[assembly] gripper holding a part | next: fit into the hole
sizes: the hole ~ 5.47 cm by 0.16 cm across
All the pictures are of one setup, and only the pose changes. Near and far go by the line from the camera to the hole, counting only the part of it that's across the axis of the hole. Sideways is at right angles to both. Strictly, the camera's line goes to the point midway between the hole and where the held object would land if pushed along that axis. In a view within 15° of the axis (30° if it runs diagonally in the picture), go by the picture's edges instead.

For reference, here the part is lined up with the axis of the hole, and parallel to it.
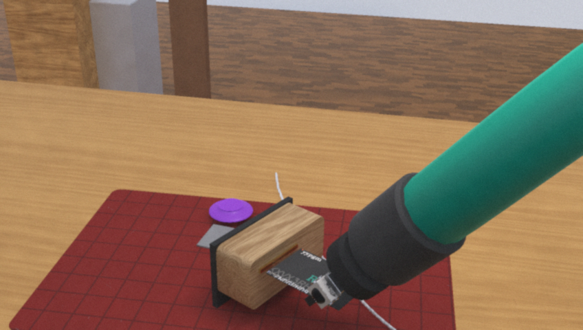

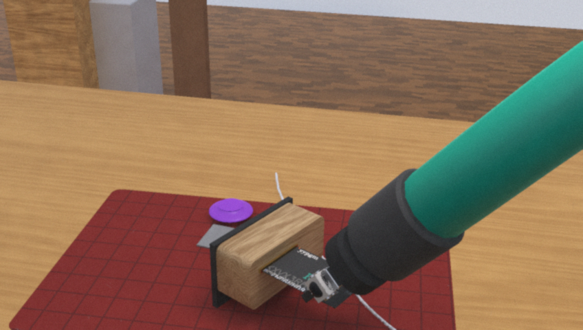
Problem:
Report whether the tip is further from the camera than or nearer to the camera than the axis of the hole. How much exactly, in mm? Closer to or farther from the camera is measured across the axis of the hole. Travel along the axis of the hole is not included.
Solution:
0.0 mm

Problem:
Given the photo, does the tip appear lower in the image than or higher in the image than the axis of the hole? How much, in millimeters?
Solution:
0.1 mm higher

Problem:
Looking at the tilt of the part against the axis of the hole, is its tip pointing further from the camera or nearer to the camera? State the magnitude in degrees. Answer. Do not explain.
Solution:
0 degrees

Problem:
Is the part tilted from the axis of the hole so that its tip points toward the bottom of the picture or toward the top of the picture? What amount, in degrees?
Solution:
0 degrees

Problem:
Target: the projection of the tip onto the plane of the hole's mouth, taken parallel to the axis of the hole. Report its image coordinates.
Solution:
(279, 258)

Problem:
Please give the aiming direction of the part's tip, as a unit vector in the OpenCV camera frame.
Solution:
[-0.78, -0.30, 0.55]

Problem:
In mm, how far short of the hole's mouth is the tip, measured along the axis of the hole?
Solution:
0.9 mm
